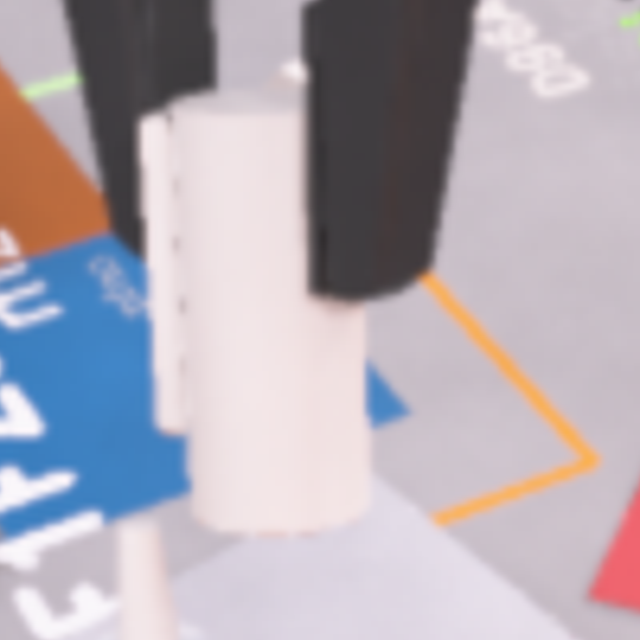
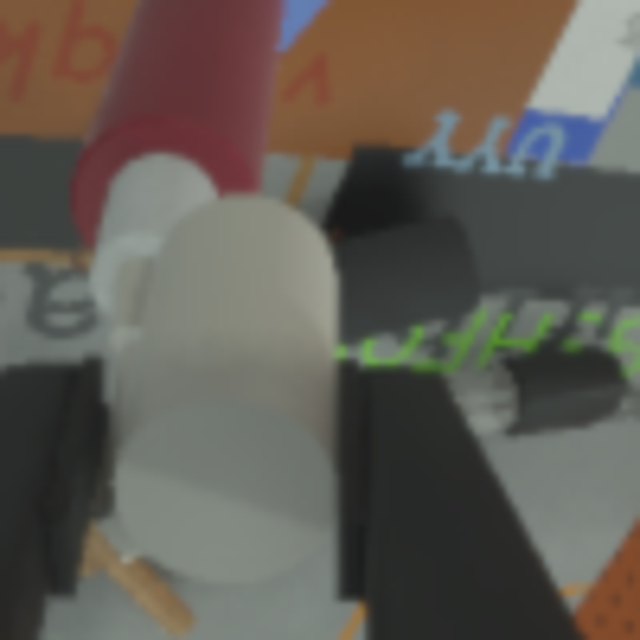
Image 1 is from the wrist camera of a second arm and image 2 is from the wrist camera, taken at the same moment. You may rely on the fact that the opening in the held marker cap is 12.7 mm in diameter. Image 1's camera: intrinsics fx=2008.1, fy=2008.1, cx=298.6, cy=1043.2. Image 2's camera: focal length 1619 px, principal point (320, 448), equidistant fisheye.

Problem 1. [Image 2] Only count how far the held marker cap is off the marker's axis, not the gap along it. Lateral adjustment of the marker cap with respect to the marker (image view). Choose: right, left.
Left
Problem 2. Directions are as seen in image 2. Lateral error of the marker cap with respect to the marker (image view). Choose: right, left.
Right
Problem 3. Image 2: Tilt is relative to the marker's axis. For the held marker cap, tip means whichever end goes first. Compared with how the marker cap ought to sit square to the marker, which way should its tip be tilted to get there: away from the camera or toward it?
Toward it
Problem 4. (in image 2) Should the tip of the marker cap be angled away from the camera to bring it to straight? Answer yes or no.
no
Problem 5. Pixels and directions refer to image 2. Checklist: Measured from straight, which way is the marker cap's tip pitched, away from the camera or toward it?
The tip is pitched 2° away from the camera.
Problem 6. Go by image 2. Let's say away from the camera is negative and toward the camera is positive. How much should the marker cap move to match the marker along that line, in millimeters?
-9.3 mm
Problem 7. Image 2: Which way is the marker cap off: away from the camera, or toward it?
toward
